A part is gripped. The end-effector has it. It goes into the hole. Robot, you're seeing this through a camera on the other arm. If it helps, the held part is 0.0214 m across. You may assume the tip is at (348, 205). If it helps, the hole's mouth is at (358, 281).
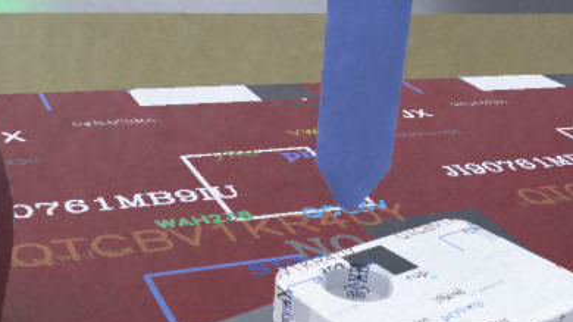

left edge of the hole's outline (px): (321, 277)
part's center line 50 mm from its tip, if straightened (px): (367, 22)
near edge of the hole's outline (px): (356, 299)
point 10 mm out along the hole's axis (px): (361, 252)
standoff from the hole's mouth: 24.4 mm
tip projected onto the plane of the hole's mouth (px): (340, 279)

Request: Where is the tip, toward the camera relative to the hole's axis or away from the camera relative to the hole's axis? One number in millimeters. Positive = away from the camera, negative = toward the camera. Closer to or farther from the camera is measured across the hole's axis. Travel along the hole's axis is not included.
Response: 0.1
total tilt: 0°
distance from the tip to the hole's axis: 5.5 mm
